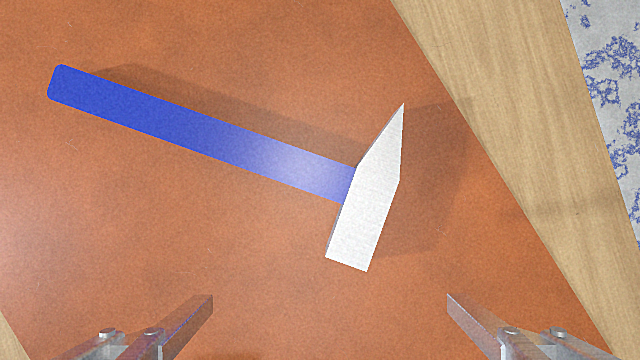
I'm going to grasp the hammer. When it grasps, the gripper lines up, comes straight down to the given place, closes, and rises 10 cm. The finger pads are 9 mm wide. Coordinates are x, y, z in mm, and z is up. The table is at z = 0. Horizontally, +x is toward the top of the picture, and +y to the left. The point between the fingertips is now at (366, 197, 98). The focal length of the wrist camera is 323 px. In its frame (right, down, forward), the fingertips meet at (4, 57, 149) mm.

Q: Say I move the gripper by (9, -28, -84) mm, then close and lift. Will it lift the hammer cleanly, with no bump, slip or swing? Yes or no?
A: No

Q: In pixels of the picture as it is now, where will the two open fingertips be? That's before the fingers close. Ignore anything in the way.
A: (292, 247) and (443, 245)

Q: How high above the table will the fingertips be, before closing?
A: 14 mm
